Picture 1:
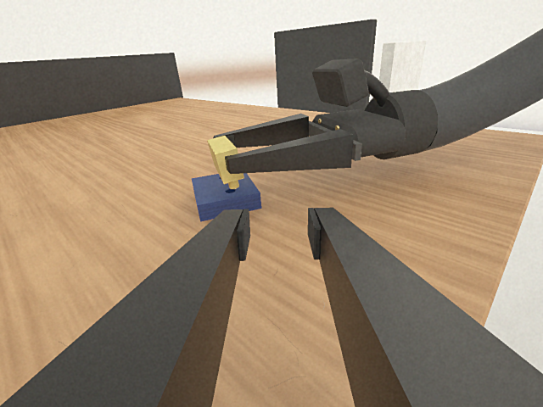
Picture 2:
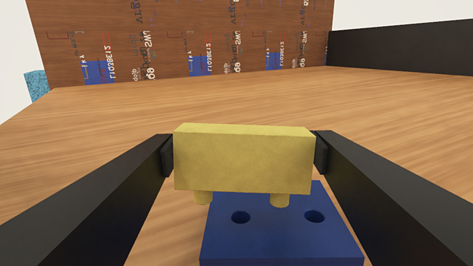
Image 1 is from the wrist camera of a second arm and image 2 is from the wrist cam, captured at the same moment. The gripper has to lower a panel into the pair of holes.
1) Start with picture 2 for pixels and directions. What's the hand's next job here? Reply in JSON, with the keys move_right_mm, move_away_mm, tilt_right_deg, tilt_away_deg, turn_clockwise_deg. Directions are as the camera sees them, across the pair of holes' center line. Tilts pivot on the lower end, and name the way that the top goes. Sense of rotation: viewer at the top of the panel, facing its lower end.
{"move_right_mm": 17.3, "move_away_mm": 3.1, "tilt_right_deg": -3, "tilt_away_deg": -7, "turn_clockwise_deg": 0}
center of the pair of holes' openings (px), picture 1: (226, 183)
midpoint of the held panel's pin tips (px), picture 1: (230, 180)
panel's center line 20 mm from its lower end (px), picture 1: (225, 160)
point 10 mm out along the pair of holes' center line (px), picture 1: (225, 174)
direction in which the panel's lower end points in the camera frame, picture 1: [0.19, 0.87, 0.45]
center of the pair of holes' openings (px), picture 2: (277, 216)
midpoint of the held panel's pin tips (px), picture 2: (241, 202)
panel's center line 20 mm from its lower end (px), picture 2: (242, 161)
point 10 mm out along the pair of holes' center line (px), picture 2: (277, 198)
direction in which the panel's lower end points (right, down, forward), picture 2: [-0.03, 0.98, 0.21]
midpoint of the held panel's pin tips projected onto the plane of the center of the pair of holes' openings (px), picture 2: (241, 219)
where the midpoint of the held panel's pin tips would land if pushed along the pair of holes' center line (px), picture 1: (232, 190)
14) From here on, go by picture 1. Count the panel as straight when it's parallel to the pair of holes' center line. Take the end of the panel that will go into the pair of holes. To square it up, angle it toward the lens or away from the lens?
Away from the lens
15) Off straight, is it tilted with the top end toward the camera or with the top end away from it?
Top away
